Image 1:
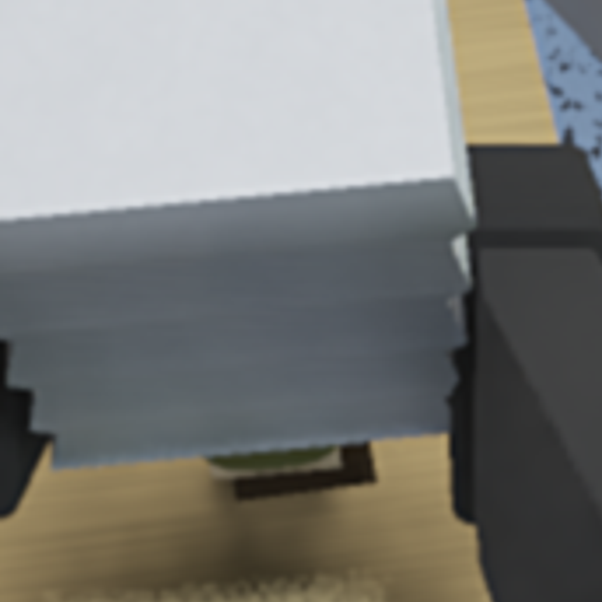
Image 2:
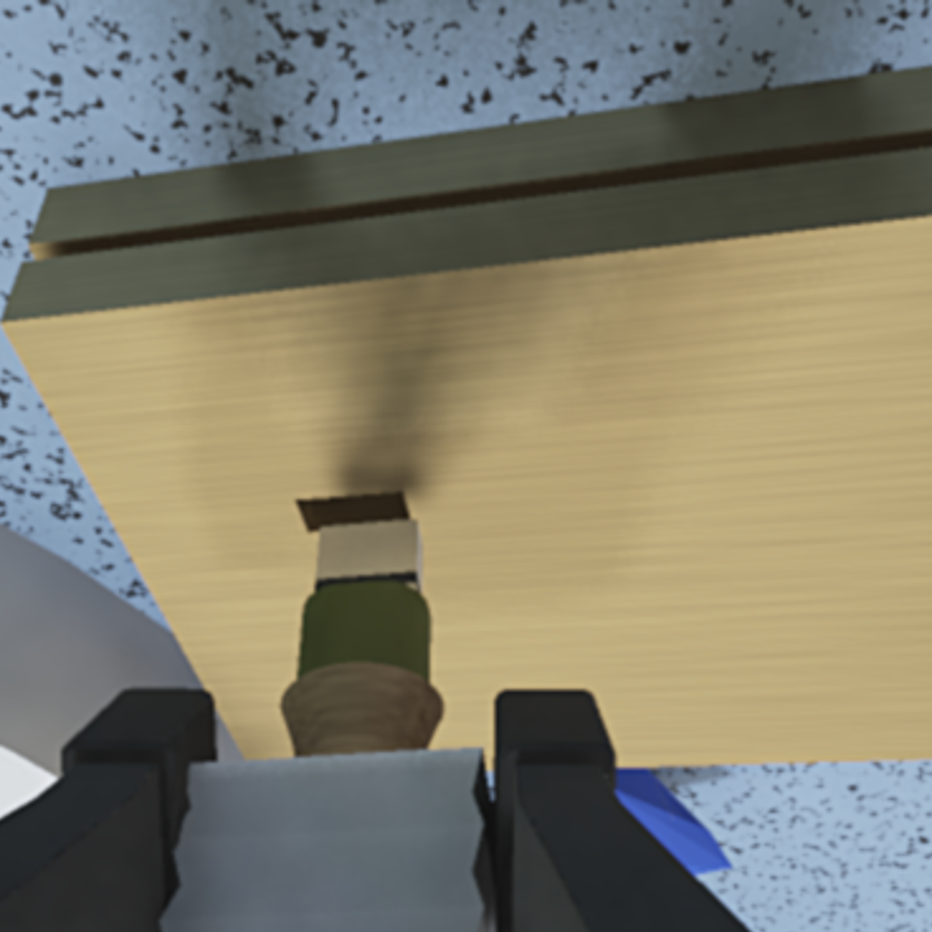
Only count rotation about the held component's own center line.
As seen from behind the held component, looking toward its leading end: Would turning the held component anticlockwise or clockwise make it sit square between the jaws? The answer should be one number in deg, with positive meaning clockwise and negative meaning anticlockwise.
6

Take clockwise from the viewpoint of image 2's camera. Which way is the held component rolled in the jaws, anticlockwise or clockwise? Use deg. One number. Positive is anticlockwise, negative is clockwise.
6

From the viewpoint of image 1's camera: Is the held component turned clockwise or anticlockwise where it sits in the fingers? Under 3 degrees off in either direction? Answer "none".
anticlockwise

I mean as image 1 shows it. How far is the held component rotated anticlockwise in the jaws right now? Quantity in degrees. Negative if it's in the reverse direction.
6
